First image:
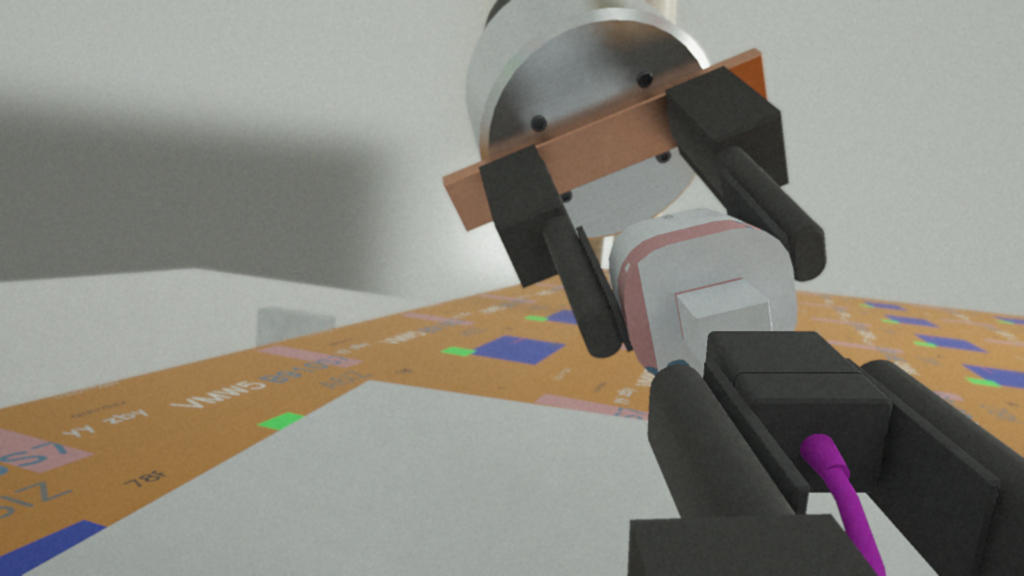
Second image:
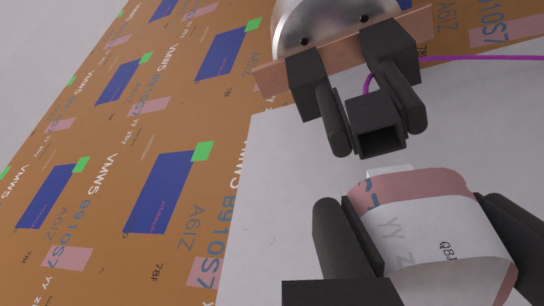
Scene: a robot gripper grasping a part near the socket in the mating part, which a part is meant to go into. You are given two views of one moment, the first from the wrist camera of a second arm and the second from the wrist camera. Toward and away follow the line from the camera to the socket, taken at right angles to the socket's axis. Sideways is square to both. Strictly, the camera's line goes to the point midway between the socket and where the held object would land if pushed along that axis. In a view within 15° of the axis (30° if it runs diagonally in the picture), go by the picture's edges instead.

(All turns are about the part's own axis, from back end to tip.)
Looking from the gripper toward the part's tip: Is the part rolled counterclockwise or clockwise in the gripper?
counterclockwise

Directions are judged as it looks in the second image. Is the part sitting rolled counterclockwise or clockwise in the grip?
counterclockwise

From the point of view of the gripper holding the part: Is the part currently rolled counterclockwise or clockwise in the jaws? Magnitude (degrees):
counterclockwise, 8.3°

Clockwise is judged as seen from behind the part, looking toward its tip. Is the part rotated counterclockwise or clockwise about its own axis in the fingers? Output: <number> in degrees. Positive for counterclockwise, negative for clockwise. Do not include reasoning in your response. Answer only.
8.3
